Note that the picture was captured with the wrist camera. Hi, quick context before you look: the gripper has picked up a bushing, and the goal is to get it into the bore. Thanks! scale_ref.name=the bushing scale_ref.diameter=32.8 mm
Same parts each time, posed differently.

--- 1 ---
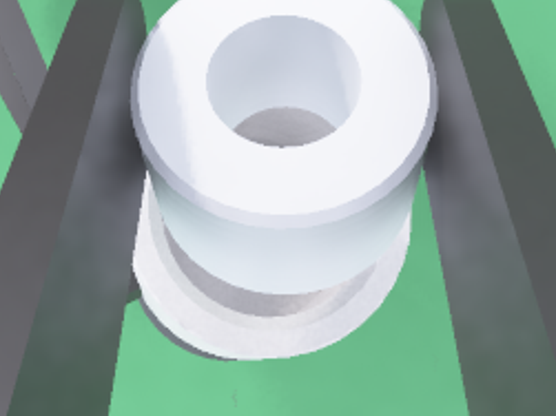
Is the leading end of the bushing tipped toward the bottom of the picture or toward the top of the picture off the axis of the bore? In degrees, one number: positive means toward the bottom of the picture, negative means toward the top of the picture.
14
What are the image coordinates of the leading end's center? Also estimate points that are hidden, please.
x=284, y=164

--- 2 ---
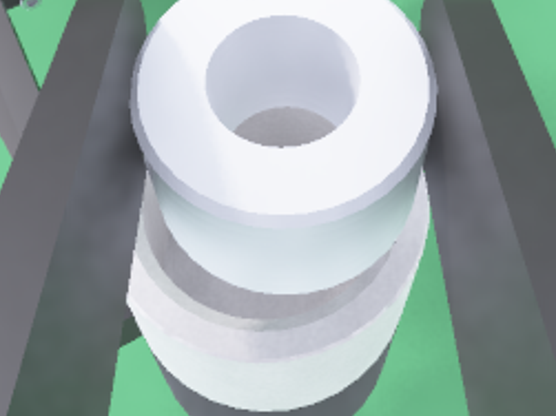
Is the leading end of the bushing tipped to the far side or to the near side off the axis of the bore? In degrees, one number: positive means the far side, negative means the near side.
0
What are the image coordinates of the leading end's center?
x=286, y=163
